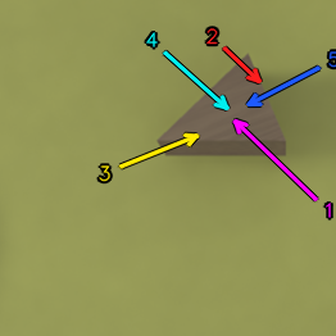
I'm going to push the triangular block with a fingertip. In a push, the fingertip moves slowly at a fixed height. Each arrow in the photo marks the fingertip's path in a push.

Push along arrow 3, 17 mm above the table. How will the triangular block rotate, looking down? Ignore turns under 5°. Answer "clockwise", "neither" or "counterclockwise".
neither
